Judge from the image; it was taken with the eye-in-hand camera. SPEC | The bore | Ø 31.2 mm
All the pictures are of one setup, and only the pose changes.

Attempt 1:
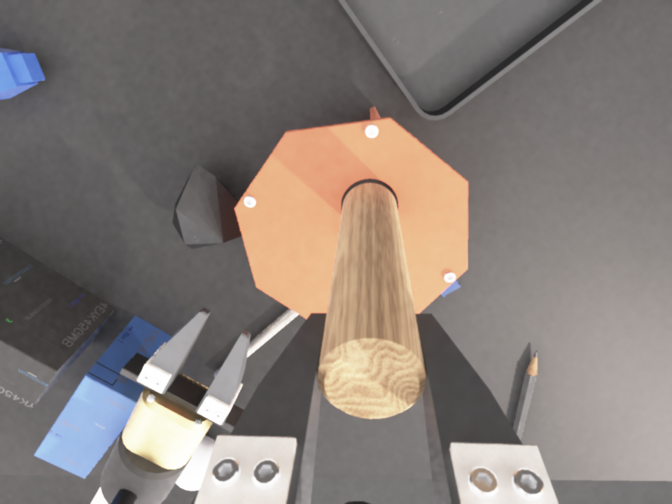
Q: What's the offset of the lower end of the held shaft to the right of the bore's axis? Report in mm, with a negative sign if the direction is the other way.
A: 0.0
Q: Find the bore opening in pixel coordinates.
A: (369, 206)
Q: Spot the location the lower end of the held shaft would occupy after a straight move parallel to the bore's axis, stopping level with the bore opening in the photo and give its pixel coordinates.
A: (369, 206)

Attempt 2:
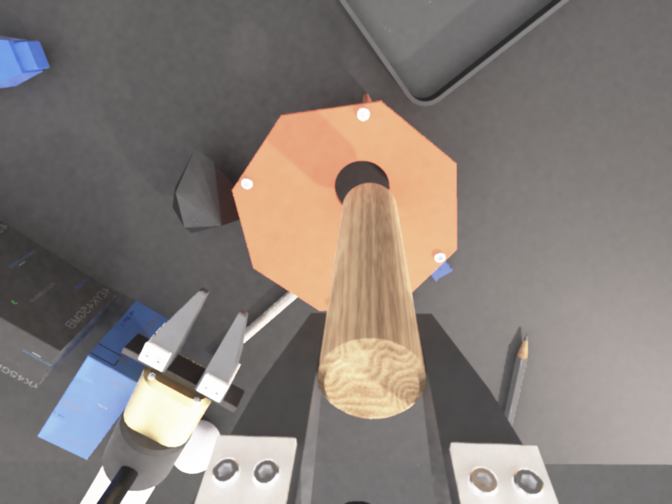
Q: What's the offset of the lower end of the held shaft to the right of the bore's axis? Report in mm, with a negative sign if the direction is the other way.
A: +4.3
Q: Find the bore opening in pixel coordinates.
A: (361, 187)
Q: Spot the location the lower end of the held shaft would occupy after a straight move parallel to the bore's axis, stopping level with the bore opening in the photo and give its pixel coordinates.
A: (369, 198)

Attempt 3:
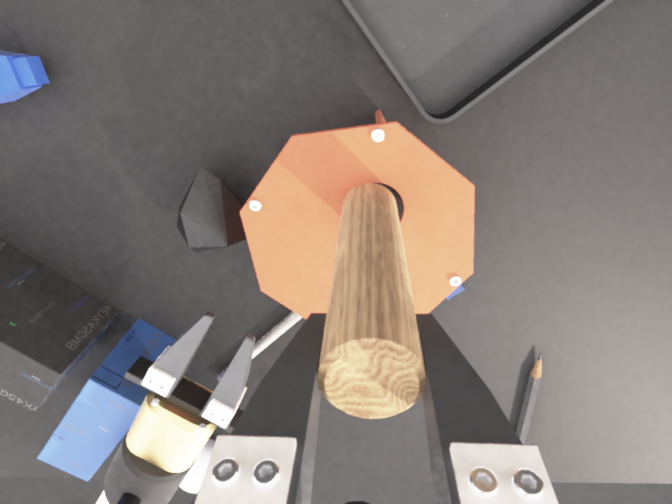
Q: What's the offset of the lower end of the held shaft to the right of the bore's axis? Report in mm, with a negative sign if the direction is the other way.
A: -3.0
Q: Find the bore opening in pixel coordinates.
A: (375, 210)
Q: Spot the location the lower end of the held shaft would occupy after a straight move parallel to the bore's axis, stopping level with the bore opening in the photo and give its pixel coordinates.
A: (369, 207)

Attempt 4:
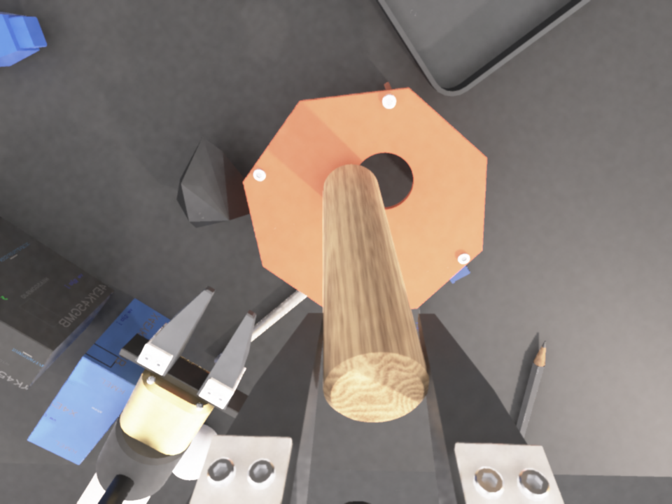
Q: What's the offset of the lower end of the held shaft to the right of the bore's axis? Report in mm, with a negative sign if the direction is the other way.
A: -17.2
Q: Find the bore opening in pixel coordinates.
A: (383, 182)
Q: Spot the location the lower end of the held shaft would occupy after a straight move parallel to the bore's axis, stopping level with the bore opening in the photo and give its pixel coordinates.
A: (350, 187)

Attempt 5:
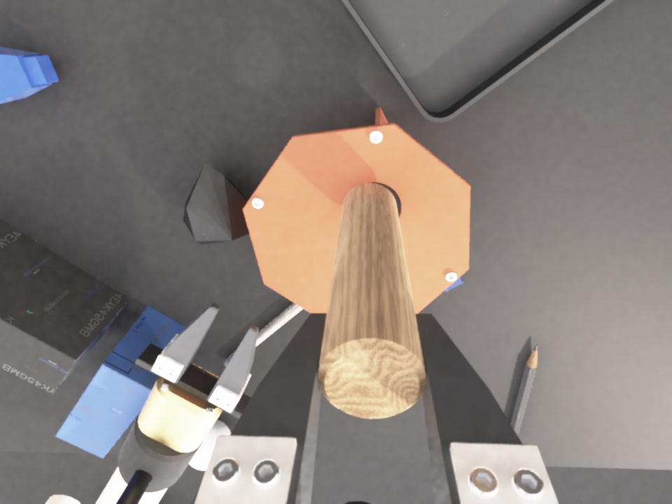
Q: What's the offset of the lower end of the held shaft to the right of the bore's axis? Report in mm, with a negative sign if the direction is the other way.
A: -2.2
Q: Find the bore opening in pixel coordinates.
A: (373, 208)
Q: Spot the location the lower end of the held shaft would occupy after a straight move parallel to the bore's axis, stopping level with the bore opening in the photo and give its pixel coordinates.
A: (369, 202)

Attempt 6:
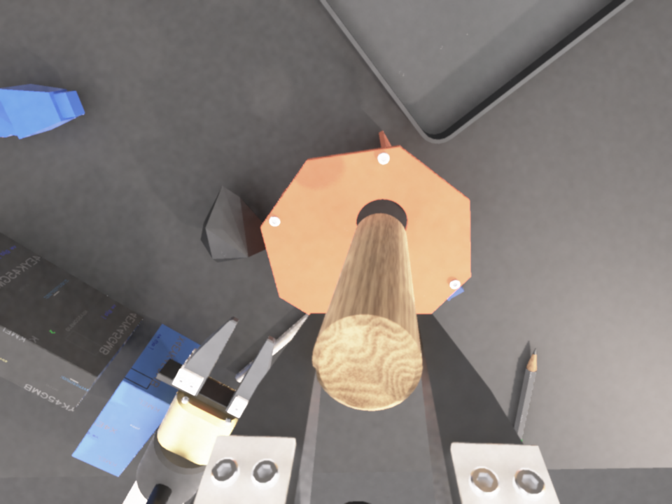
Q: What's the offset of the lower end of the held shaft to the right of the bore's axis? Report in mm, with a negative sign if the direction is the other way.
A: -1.8
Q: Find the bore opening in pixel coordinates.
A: (381, 223)
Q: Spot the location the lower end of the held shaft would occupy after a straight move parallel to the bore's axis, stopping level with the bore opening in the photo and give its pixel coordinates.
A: (378, 221)

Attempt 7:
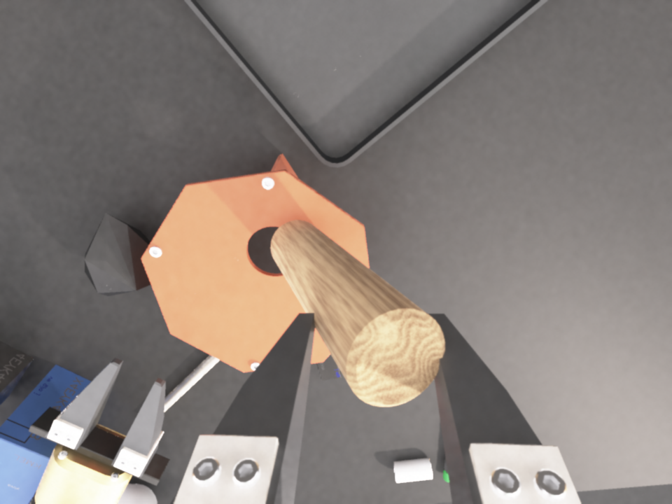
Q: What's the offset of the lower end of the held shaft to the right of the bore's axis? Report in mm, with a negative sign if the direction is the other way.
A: +11.1
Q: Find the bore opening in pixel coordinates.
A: (274, 252)
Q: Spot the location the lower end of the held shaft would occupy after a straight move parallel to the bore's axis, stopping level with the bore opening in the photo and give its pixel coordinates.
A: (296, 242)
